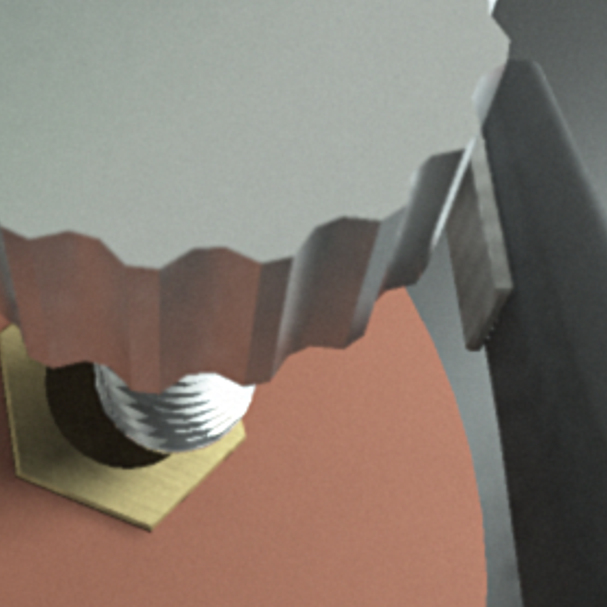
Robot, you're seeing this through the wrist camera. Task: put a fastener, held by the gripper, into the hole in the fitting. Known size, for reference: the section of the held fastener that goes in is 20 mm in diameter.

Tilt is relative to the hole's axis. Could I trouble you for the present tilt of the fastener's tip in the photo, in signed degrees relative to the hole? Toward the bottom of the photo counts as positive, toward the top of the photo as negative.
+2°

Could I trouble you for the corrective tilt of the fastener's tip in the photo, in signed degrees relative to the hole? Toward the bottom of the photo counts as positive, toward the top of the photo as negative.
-2°

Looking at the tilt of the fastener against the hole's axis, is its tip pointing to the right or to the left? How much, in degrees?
right, 19 deg

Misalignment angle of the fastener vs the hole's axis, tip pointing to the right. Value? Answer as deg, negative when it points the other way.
+19
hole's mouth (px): [124, 385]
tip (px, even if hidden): [176, 377]
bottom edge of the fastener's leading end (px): [174, 450]
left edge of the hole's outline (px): [45, 374]
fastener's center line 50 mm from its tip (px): [182, 162]
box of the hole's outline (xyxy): [45, 308, 199, 469]
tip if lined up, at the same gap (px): [134, 373]
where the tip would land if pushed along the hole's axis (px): [165, 389]
